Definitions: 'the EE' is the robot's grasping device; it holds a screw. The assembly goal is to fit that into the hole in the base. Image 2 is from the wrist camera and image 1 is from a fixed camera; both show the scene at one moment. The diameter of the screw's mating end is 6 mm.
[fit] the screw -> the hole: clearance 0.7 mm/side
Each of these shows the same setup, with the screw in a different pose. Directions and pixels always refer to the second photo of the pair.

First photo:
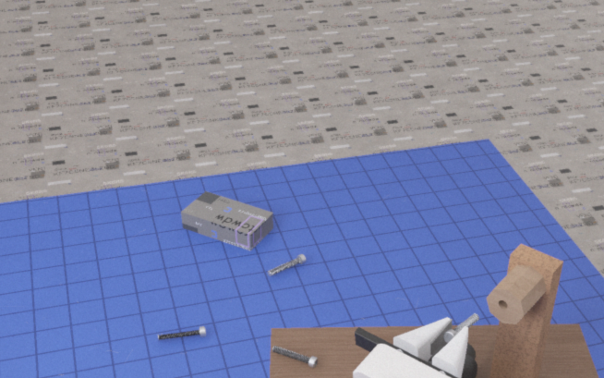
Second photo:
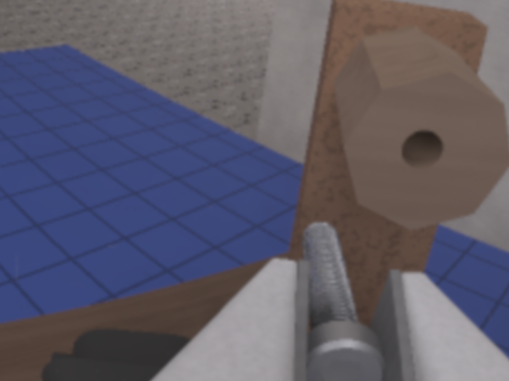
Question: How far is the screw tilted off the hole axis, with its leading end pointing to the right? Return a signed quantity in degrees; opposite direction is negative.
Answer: -4.5
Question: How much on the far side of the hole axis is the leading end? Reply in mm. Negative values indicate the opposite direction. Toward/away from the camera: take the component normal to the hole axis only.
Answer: 7.6

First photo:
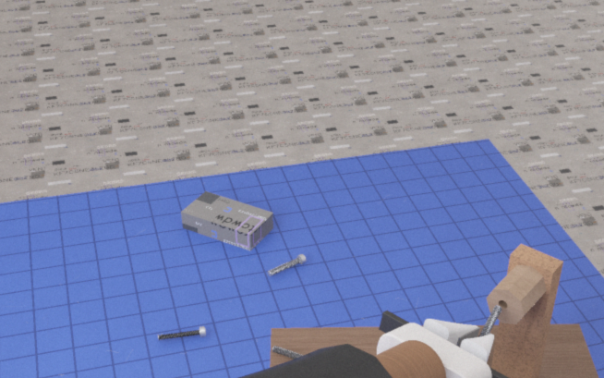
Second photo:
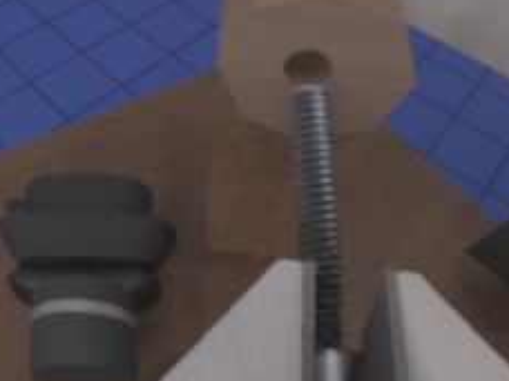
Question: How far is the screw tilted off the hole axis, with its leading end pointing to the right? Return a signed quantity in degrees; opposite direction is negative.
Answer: -2.0
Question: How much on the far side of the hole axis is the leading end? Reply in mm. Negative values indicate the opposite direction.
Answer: -1.7

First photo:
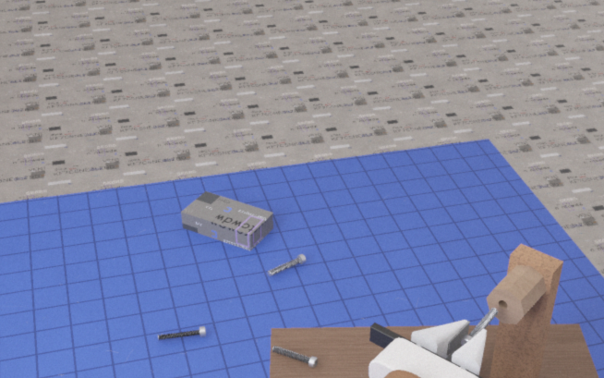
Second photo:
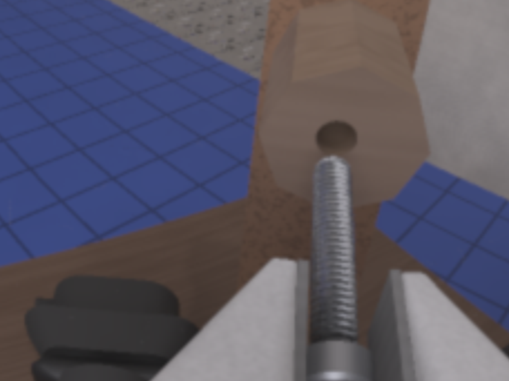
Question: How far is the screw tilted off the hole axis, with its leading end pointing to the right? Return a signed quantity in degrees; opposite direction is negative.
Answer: 0.5
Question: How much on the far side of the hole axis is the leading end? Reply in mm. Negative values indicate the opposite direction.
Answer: -0.9
